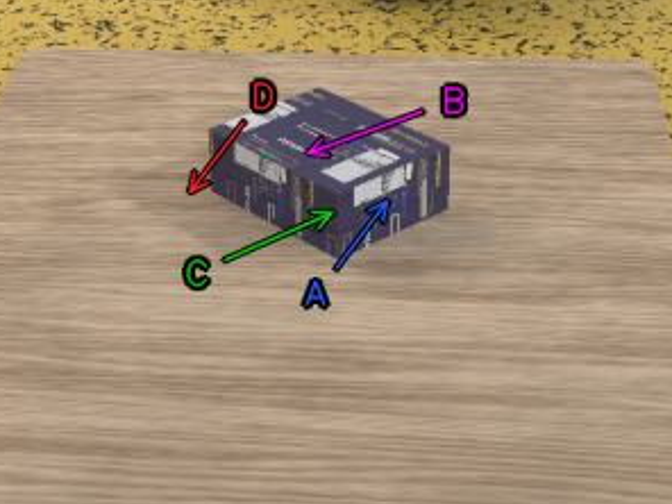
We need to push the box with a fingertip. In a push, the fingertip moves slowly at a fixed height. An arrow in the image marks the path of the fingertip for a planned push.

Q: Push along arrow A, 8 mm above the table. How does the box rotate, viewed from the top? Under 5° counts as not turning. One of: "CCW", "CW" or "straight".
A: CCW
